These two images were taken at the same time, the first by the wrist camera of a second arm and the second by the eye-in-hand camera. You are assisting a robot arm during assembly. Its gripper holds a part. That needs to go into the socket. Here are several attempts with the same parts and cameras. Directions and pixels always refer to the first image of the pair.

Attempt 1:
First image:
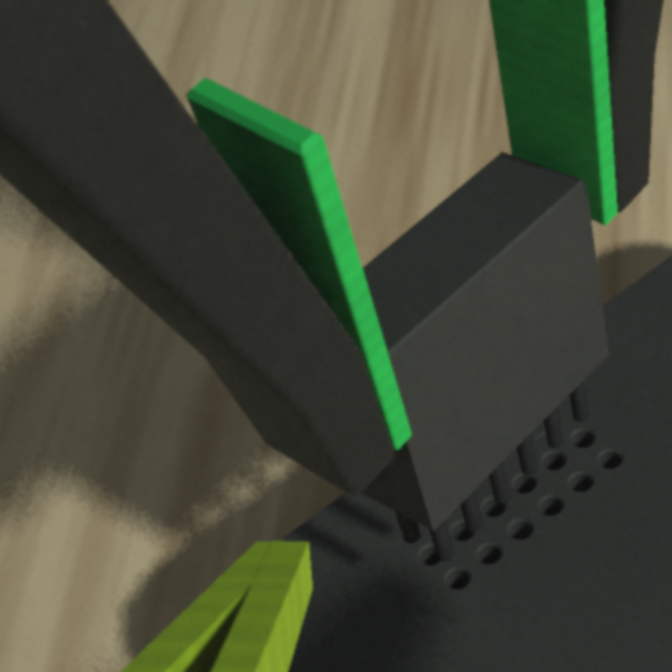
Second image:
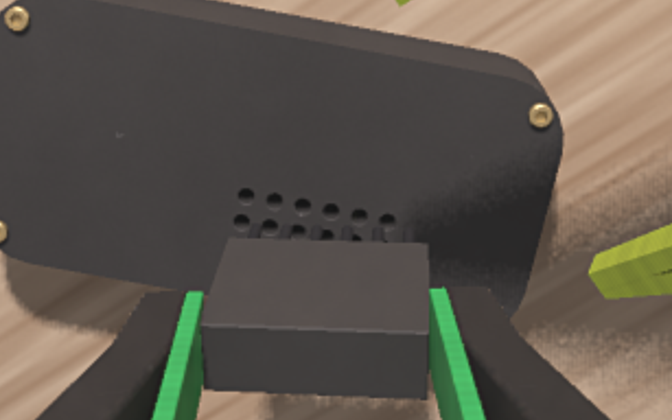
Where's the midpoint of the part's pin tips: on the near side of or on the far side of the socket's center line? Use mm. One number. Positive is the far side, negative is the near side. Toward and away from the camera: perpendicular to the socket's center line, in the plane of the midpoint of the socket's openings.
-3

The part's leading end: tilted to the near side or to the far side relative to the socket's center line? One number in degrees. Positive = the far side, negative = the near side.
-5.0

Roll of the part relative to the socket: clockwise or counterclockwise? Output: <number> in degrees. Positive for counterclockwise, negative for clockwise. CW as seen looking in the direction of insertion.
11.0
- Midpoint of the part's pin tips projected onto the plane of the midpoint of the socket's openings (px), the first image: [511, 528]
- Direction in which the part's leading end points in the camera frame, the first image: [0.09, 0.63, 0.77]

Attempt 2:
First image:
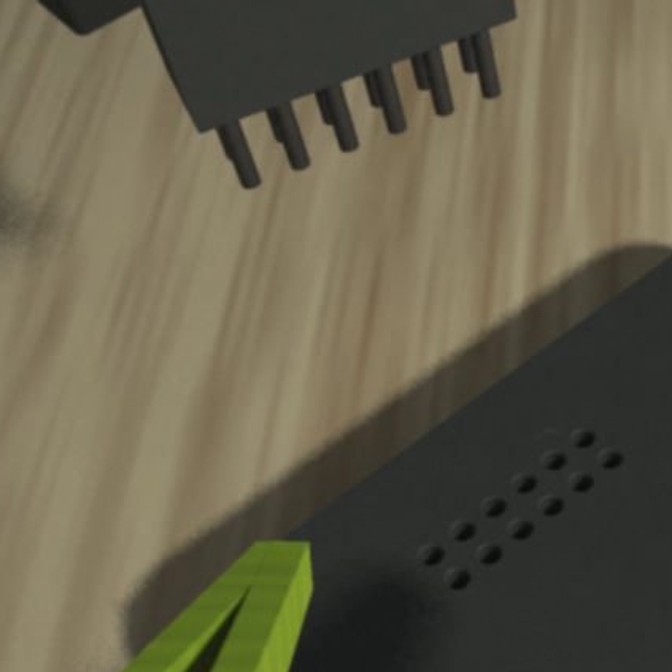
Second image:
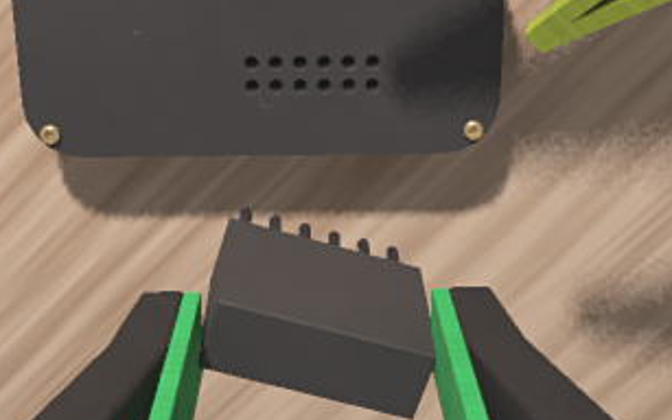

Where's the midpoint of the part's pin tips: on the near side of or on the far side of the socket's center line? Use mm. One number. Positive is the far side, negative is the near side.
12

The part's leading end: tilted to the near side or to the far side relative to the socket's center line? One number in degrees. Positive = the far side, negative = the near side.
-1.5

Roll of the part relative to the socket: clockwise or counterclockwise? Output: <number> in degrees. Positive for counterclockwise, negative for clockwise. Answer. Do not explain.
-17.5
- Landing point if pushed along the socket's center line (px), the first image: [450, 447]
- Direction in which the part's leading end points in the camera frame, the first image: [0.10, 0.58, 0.81]

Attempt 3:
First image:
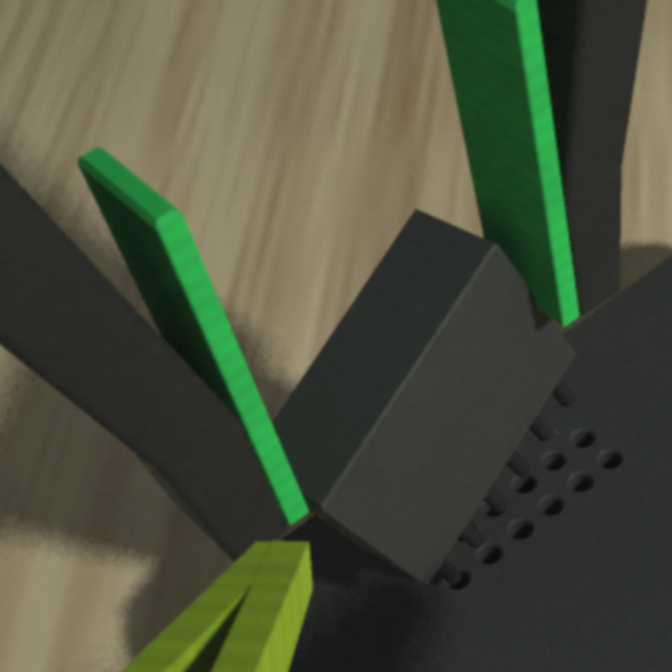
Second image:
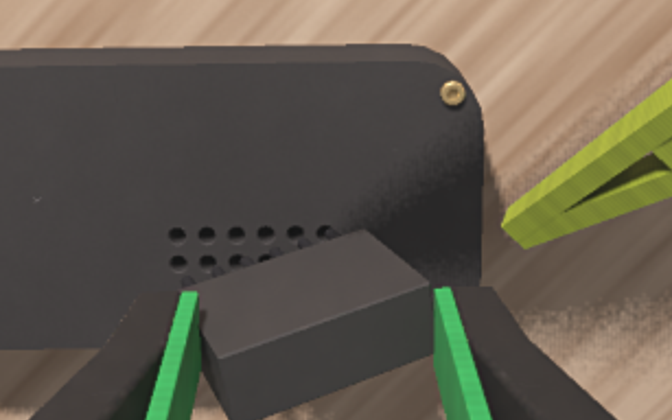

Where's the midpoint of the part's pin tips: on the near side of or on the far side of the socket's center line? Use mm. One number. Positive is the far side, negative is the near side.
0

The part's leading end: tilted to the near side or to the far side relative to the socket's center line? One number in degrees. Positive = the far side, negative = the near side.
11.6

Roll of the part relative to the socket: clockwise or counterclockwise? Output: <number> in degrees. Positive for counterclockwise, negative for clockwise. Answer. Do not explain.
10.1
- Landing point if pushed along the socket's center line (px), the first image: [502, 510]
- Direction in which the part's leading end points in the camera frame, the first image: [0.30, 0.32, 0.90]
